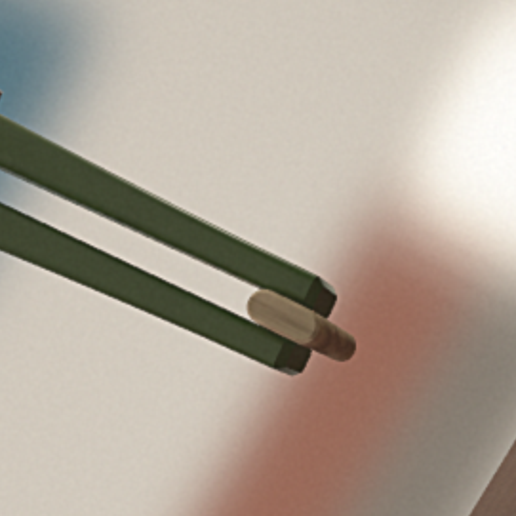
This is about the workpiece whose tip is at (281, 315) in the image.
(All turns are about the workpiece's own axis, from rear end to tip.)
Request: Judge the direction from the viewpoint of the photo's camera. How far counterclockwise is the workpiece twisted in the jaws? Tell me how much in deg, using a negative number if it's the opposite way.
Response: -1
